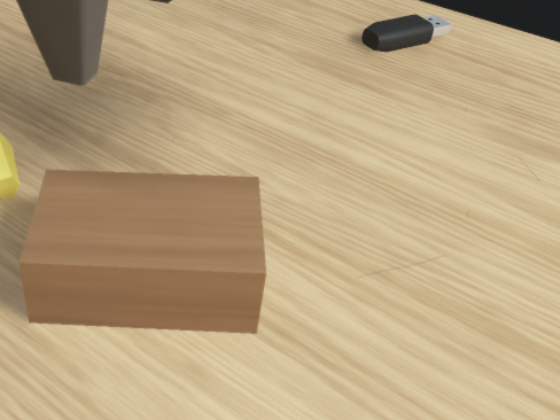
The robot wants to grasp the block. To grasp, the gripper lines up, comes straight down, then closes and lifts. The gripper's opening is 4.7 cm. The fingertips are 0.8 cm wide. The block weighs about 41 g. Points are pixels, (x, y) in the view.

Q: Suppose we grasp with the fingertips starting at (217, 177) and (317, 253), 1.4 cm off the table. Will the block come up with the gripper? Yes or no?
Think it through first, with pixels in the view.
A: Way in: clear.
The fingers overlap it by 0.9 cm from their tips.
They meet a corner or a slope.
That's too steep for friction to hold.
Answer: No
